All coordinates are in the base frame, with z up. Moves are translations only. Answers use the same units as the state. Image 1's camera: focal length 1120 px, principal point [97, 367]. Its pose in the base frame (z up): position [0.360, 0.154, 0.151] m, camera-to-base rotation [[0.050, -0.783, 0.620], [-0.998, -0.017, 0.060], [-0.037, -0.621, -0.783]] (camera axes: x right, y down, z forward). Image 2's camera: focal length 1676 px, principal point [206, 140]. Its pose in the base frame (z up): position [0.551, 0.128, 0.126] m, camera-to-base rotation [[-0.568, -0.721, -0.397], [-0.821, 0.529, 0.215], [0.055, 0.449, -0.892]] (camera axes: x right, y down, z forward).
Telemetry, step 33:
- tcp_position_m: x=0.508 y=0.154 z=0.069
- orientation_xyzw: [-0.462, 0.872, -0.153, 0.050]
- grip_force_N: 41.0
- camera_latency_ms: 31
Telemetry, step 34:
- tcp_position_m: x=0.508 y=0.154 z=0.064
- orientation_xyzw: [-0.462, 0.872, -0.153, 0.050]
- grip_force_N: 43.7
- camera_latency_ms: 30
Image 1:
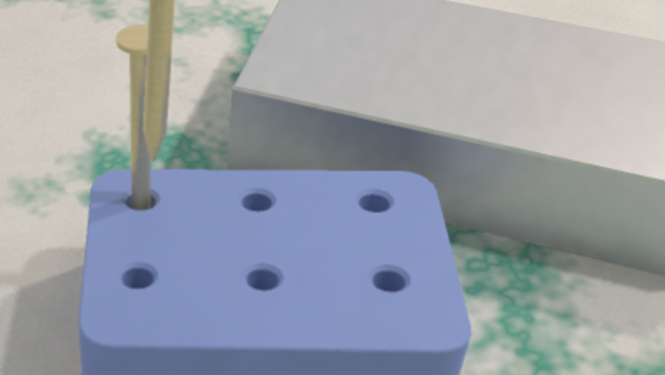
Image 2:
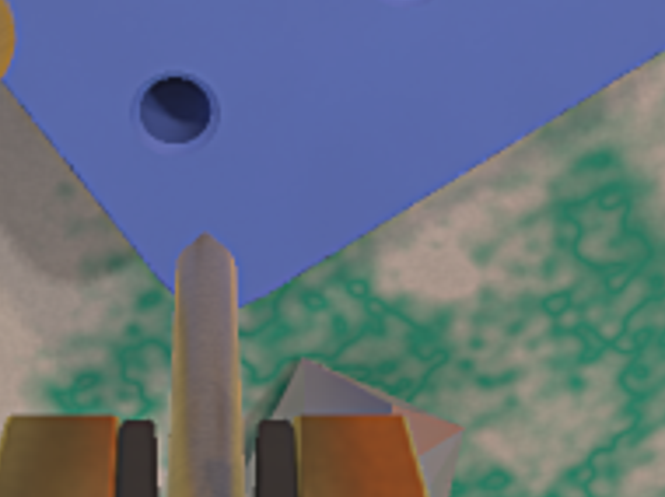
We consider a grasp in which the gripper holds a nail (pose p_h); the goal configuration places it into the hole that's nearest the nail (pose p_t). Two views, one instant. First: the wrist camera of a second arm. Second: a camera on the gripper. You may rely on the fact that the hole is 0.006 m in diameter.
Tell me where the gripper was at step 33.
x=0.508 y=0.154 z=0.069

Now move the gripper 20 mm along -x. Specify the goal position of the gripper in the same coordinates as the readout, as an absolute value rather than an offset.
x=0.488 y=0.154 z=0.064

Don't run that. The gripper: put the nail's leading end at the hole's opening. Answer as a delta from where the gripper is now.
x=-0.002 y=0.003 z=-0.026
